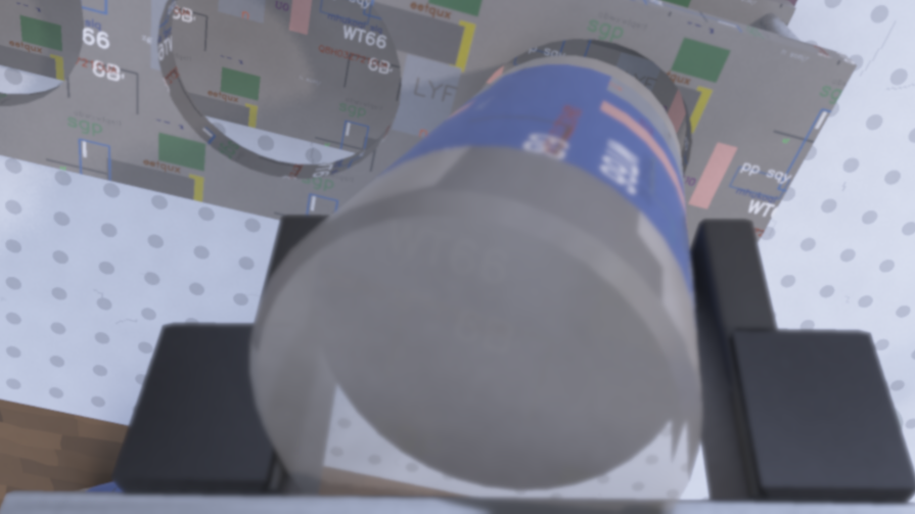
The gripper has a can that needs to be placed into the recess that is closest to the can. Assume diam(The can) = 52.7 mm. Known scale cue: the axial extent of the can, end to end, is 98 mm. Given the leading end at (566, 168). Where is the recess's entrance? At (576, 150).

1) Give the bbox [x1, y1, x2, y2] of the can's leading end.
[465, 64, 672, 263]
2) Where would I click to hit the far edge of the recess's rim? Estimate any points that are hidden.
(586, 243)
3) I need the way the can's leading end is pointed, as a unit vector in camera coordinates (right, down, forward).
[0.19, -0.35, 0.92]
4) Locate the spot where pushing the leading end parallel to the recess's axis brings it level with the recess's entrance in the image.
(564, 149)
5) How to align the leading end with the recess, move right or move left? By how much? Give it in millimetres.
Right, 2.9 mm
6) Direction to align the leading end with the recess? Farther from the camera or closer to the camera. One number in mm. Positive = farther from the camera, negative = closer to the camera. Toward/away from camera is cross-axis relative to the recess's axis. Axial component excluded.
+0.6
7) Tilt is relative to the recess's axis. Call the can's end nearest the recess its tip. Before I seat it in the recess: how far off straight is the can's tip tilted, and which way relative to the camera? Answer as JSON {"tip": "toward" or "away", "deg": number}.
{"tip": "away", "deg": 13}
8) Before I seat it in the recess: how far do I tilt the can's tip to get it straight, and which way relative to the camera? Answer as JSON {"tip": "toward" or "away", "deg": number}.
{"tip": "toward", "deg": 13}
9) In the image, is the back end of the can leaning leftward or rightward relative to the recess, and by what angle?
Leftward, 8°
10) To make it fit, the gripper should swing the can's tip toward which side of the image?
Left
